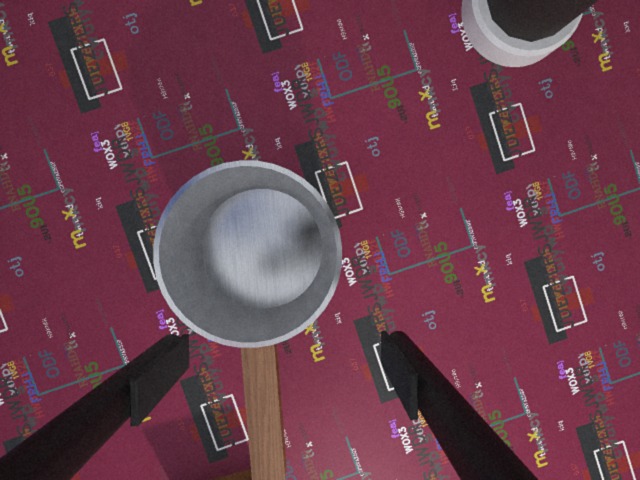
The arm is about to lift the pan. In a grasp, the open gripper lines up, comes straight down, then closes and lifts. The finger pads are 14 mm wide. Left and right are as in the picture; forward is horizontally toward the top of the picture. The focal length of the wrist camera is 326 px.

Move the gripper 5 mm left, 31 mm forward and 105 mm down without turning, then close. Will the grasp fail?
No

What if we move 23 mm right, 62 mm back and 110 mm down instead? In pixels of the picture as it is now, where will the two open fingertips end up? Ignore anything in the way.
(276, 376) and (378, 374)

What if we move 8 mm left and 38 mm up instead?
(110, 400) and (380, 395)

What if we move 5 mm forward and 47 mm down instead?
(220, 308) and (361, 307)

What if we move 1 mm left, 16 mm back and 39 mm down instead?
(215, 352) and (362, 349)

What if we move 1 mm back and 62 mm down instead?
(228, 312) and (358, 310)

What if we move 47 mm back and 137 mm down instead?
(251, 345) and (344, 343)

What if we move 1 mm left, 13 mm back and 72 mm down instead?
(231, 327) and (355, 325)
